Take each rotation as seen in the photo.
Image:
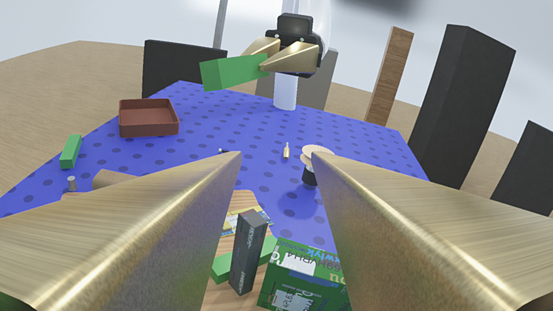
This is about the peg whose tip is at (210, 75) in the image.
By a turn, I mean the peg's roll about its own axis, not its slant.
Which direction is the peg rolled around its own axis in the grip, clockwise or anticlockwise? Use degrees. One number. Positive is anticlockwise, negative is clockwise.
16
